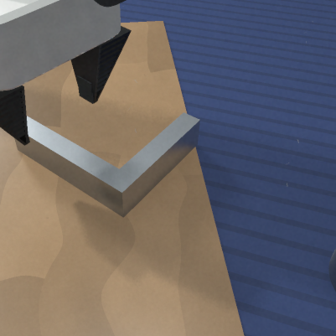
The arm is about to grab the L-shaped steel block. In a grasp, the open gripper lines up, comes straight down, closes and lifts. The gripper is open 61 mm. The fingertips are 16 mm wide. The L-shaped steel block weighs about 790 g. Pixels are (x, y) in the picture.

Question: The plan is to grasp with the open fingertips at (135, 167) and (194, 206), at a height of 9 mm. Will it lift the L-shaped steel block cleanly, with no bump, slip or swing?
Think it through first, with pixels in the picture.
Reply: Way in: clear.
The fingers overlap it by 20 mm from their tips.
Width at the pads: 16 mm
Once gripped, the pads press on it head-on.
Weight: about 790 g
Center of mass: (109, 160), 34 mm horizontally from the middle of where it's gripped
The pads can hold that.
Answer: Yes
